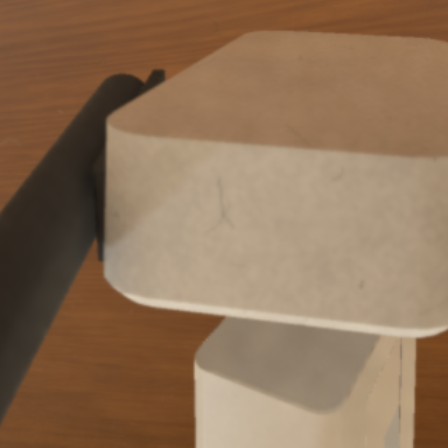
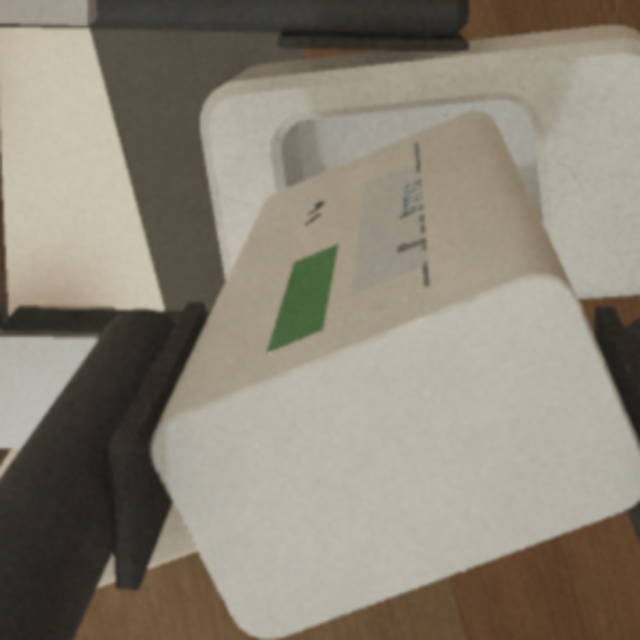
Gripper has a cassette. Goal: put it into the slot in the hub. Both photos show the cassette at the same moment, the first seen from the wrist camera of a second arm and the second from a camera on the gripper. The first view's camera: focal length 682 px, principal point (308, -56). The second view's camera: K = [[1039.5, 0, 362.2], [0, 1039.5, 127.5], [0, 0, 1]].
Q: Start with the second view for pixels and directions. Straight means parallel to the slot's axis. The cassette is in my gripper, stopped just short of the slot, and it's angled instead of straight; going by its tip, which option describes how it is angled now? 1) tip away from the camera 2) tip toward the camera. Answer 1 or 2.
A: 1

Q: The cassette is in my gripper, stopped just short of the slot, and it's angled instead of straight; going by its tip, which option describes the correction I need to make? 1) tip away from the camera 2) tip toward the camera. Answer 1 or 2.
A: 2

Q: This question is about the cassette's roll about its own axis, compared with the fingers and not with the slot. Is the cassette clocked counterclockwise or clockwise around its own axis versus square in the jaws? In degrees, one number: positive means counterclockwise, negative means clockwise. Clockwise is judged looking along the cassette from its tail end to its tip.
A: 24

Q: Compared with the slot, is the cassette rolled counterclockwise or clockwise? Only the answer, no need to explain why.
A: Counterclockwise

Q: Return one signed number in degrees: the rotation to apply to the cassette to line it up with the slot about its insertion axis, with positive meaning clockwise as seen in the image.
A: 16

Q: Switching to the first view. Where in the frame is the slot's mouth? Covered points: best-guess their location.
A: (321, 202)

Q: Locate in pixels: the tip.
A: (317, 303)

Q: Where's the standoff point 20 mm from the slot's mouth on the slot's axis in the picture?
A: (317, 358)

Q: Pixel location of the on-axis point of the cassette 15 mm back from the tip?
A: (316, 410)

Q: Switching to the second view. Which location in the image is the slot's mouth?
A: (410, 189)

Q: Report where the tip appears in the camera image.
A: (399, 219)

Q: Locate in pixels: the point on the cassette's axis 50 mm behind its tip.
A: (398, 407)

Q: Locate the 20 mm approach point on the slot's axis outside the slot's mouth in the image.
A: (393, 236)

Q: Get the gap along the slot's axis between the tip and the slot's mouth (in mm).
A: 13 mm

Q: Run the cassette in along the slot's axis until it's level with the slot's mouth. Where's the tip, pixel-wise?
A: (409, 190)

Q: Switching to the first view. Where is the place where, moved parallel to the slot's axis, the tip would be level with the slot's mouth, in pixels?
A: (320, 202)

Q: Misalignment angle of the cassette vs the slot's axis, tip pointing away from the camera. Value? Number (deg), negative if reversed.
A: -6

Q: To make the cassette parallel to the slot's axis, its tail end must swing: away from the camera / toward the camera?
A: Toward
